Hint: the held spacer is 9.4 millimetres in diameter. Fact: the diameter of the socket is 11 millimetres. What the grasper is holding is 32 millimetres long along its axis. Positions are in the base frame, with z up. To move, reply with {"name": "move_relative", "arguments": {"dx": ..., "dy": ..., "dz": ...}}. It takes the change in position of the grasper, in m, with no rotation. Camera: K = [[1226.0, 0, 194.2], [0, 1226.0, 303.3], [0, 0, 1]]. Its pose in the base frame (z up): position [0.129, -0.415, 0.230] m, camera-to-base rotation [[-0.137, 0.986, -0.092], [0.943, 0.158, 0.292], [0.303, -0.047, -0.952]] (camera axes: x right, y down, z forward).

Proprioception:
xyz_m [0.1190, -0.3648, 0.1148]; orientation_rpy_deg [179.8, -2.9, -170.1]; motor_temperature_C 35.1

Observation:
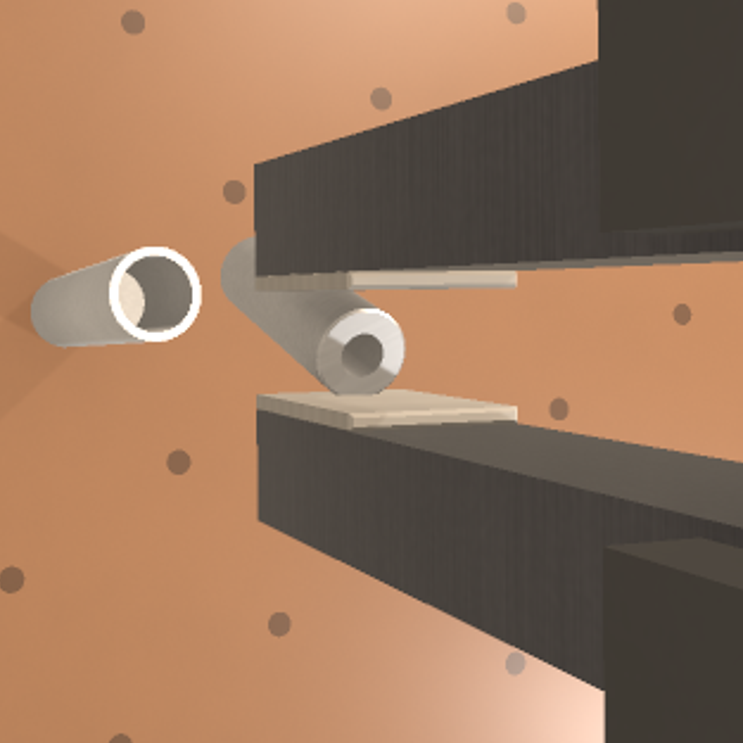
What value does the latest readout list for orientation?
[179.8, -2.9, -170.1]

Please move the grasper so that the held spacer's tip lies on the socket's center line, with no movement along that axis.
{"name": "move_relative", "arguments": {"dx": 0.0016, "dy": -0.0044, "dz": 0.0000}}
